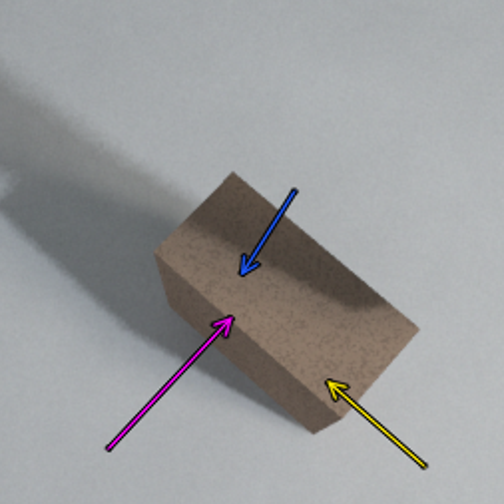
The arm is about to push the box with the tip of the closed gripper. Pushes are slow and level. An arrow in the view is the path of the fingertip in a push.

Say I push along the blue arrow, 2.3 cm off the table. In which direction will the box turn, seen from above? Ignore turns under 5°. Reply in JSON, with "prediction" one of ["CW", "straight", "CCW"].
{"prediction": "CCW"}

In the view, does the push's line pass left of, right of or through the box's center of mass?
Left of it

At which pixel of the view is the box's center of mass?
(276, 316)

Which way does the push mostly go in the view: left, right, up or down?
down

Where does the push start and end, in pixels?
From (294, 191) to (242, 273)
